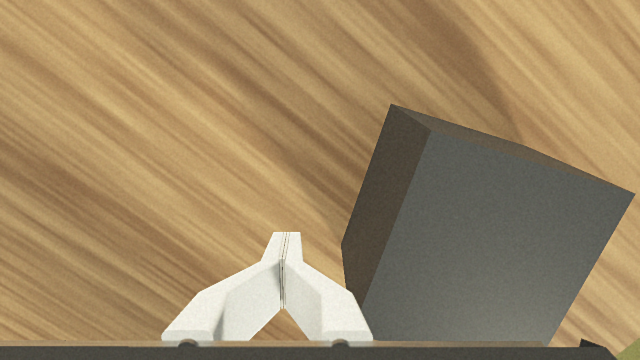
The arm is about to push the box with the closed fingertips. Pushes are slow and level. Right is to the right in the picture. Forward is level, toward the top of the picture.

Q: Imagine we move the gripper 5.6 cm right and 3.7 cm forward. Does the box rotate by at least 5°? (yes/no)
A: yes

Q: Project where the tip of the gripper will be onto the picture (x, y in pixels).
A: (437, 163)

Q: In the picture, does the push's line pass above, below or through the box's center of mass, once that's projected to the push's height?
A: Above it

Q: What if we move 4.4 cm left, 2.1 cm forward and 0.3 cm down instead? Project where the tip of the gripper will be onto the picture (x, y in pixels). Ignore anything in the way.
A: (172, 200)

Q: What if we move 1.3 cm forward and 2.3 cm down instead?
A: (290, 202)
